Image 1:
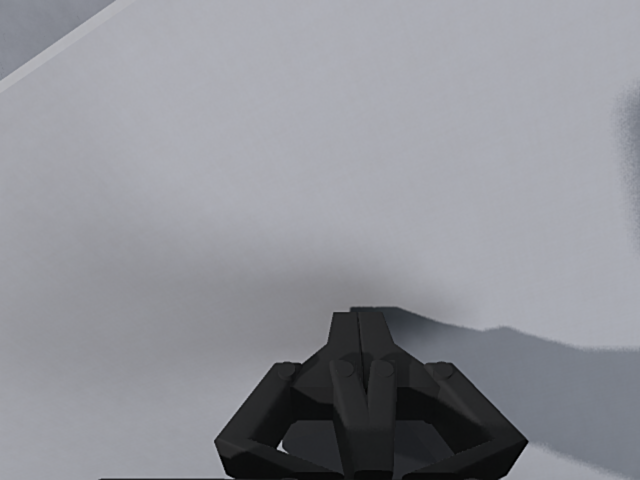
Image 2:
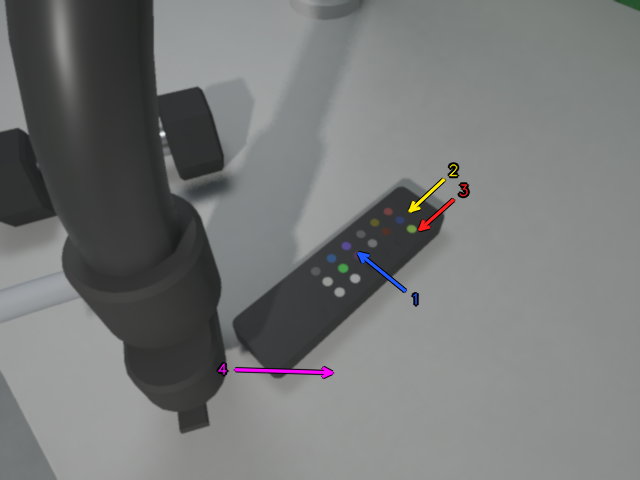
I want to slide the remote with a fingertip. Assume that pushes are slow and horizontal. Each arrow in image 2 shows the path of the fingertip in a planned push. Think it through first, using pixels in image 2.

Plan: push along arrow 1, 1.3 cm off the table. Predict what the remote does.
Center of mass: (346, 272)
Path: (404, 290) to (359, 253)
Looking along the push, its line passes 1.7 cm right of the center of mass.
Pushing on the right turns it counterclockwise.
Answer: It slides, and turns counterclockwise by about 25° (seen from above).
